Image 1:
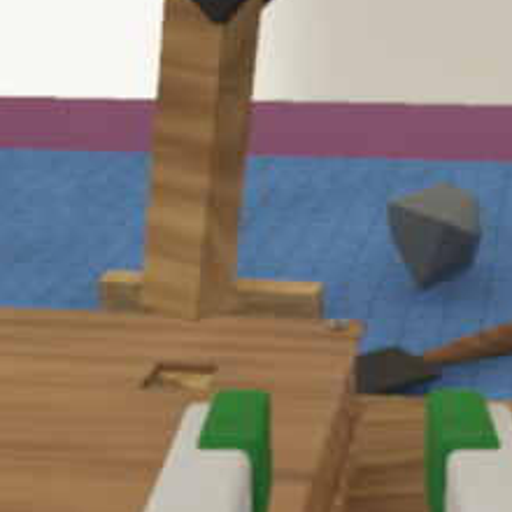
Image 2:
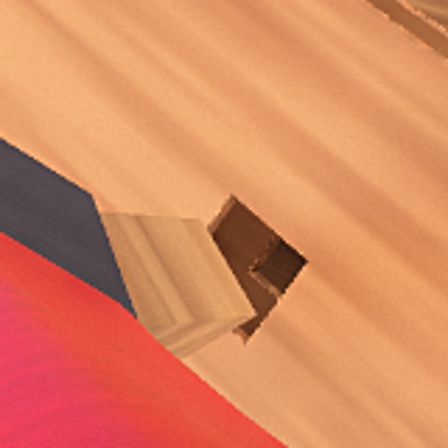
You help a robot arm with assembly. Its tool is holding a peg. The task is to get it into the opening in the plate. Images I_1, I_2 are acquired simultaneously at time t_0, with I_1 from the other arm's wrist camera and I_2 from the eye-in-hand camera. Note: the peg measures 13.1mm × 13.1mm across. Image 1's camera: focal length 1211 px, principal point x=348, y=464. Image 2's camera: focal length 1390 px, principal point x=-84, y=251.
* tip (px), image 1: x=186, y=309
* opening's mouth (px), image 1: x=179, y=376
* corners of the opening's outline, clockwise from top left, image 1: x=156, y=362, x=218, y=365, x=203, y=392, x=138, y=389
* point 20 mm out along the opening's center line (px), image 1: x=171, y=285
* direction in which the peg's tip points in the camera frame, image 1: [-0.13, 0.92, 0.37]
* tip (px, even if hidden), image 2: x=185, y=294
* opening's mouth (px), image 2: x=238, y=268
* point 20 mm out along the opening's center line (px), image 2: x=153, y=271
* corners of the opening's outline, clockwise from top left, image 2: x=231, y=194, x=307, y=261, x=245, y=342, x=174, y=275
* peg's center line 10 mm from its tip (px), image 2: x=153, y=296
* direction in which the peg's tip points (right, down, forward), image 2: [0.52, 0.01, 0.85]
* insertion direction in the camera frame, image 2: [0.67, -0.01, 0.74]
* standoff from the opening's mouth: 15.4 mm
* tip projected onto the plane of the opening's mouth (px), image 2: x=248, y=290
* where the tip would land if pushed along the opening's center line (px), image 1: x=191, y=380

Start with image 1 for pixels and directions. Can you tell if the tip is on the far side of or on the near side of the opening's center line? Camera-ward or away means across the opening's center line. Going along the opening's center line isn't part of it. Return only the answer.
near side

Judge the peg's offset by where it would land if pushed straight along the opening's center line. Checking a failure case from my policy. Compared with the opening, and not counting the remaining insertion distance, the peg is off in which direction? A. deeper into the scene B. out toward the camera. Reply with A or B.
B

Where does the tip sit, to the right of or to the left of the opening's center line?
right

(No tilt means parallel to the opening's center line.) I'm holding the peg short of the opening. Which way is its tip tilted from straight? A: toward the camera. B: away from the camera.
A

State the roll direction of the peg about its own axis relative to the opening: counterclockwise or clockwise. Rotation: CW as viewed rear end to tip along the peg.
clockwise

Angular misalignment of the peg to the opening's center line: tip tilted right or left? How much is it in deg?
9 deg left

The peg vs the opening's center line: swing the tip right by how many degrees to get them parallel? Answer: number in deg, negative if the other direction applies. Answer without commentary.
9
